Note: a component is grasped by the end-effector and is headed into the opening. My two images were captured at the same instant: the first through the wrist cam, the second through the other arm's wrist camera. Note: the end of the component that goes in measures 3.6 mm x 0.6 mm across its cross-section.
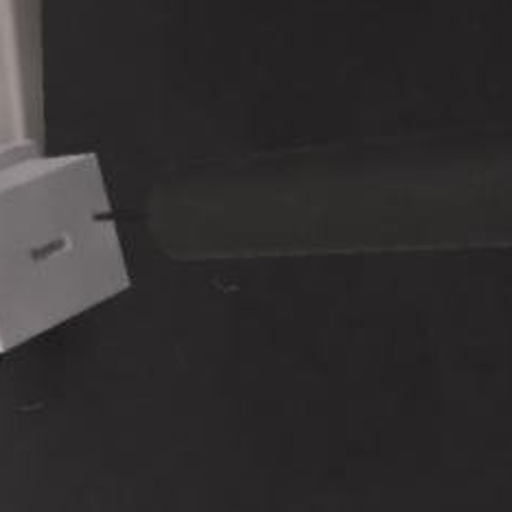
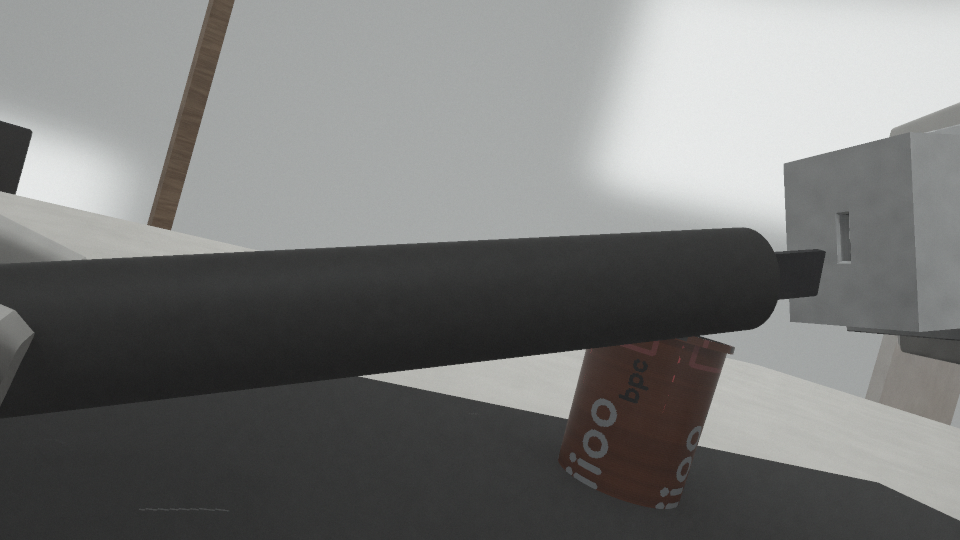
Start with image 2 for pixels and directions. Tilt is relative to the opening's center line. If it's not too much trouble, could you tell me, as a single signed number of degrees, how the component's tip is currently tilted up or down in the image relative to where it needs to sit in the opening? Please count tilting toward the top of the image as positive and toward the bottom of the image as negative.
+2°

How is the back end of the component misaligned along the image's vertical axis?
Tilted down

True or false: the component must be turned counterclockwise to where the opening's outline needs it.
True

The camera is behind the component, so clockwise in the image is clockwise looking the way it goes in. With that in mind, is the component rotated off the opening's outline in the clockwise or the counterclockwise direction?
It's rotated off in the clockwise direction.

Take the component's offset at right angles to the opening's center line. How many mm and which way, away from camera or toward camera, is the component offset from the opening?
2 mm toward the camera.

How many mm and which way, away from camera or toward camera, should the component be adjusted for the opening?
2 mm away from the camera.

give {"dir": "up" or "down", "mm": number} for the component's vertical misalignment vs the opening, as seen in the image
{"dir": "down", "mm": 3}

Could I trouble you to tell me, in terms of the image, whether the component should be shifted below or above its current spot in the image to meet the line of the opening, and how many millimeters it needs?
Above, 3 mm

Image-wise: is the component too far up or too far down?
Too far down
